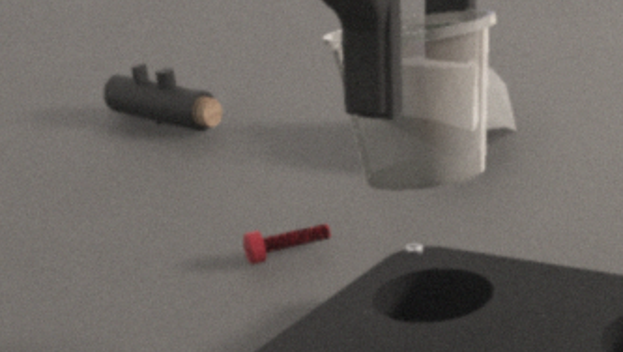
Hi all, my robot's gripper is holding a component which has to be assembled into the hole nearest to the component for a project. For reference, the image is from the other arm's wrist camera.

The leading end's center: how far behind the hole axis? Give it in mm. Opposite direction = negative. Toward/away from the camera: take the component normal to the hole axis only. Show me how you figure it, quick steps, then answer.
Leading end at (425, 174), hole at (432, 294)
Gap along the axis ≈ 29.6 mm
Pushed straight in, it lands at (435, 290)
Its miss has a component of 3.4 px away from the viewer
Scale that way ≈ 1.79 px/mm
Offset = 3.4 / 1.79 = 1.9 mm
Final answer: 1.9

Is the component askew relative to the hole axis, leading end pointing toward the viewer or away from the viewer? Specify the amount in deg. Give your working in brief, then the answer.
If it were straight, the component would be seen about 71° from end-on
It's seen about 77° from end-on
Its rear end leans 77 - 71 = 6° away from the viewer, so its leading end points toward the viewer
Final answer: 6 degrees toward
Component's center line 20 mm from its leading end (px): (415, 84)
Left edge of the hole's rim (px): (372, 300)
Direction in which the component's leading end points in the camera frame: [0.14, 0.90, 0.42]
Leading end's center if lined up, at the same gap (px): (421, 177)
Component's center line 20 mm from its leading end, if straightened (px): (417, 86)
